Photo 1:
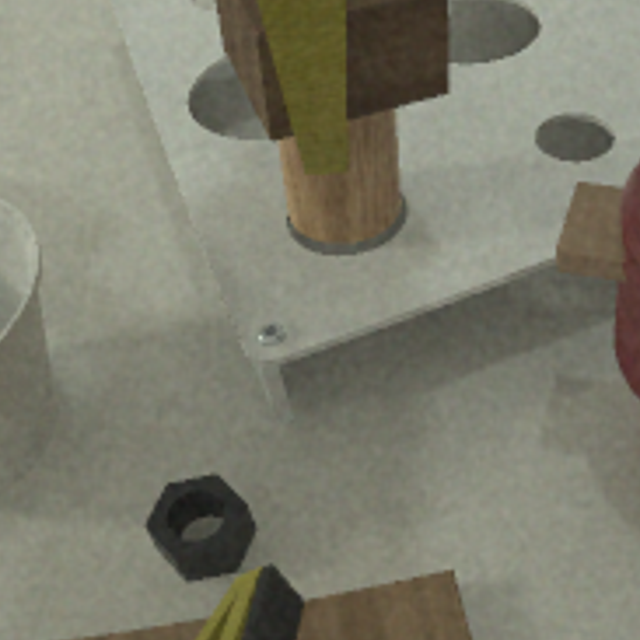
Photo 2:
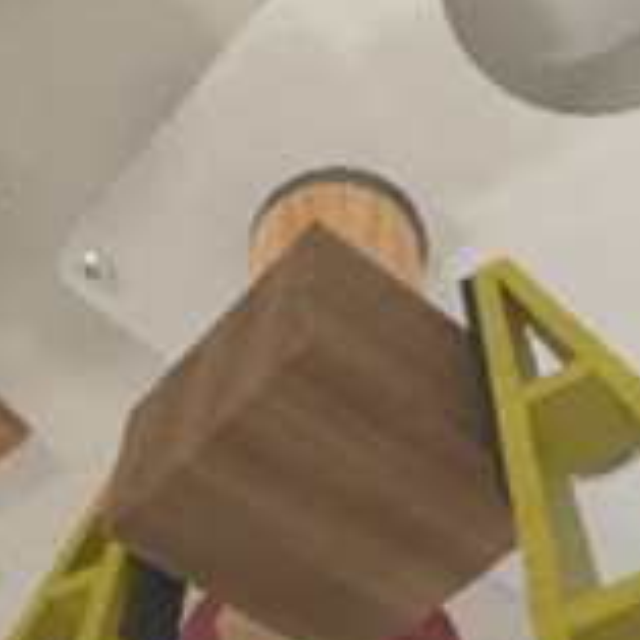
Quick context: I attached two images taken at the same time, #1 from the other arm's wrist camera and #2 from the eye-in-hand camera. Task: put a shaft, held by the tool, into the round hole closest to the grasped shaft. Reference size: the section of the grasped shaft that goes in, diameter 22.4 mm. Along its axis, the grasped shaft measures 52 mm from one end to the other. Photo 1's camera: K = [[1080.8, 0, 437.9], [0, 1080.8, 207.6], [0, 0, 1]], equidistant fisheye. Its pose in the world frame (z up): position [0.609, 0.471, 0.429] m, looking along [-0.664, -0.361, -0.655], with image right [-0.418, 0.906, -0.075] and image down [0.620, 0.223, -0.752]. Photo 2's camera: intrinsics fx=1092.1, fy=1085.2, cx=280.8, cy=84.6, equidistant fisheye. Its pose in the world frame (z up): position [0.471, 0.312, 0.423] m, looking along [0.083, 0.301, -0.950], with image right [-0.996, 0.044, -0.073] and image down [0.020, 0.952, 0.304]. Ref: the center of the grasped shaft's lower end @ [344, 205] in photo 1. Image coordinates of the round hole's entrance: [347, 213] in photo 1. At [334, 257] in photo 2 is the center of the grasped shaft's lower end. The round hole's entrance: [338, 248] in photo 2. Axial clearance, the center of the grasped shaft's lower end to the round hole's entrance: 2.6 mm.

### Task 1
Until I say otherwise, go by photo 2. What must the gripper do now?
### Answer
Swing the shaft's tail end 3° closer to the camera, pivoting on its tip. Then slide it straight in.
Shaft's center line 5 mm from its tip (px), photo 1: [342, 185]
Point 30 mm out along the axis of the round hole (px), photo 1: [326, 89]
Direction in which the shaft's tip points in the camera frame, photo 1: [0.02, 0.76, 0.65]
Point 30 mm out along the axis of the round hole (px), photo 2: [331, 366]
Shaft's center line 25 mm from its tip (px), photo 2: [334, 364]
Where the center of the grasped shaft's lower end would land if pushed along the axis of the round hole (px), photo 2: [334, 249]
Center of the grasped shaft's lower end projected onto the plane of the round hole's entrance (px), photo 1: [346, 215]
